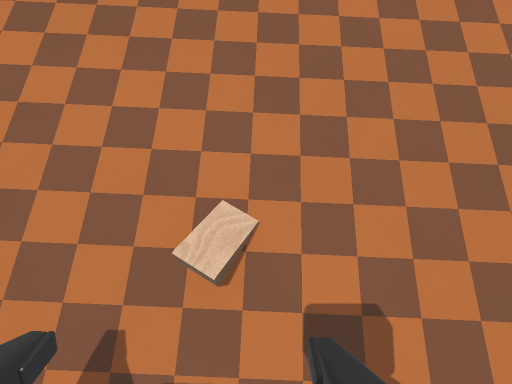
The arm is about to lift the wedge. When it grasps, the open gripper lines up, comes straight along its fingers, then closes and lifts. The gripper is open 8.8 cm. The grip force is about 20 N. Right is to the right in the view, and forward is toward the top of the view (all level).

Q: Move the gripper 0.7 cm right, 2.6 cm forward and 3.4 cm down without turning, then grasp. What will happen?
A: It slips out as the fingers close.

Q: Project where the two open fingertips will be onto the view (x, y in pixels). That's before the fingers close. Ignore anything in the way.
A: (122, 279) and (308, 283)

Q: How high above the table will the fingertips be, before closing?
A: 0.8 cm

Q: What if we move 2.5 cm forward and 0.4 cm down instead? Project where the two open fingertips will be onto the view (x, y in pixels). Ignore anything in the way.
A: (76, 270) and (302, 275)
